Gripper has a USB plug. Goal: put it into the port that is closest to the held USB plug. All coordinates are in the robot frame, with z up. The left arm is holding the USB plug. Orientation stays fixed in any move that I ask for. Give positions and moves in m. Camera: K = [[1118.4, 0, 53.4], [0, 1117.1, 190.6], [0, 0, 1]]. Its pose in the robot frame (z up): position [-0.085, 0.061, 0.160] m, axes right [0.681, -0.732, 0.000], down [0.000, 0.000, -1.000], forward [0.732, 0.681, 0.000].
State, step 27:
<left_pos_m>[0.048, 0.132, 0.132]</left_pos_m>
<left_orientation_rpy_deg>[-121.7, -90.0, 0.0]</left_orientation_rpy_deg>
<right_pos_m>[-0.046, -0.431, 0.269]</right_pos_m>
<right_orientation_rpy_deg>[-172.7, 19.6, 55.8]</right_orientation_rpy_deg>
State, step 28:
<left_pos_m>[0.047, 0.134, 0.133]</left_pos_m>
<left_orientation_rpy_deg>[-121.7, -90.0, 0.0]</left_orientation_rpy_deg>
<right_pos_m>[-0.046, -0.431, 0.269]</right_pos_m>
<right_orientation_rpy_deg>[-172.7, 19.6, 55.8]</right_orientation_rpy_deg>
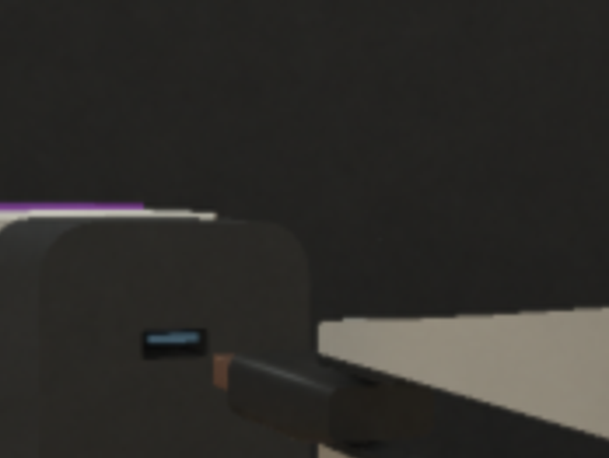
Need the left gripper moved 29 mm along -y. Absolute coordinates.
[0.047, 0.105, 0.133]
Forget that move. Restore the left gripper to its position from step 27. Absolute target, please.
[0.048, 0.132, 0.132]
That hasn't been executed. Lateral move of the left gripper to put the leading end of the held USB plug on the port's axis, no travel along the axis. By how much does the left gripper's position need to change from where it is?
[0.000, 0.000, 0.000]
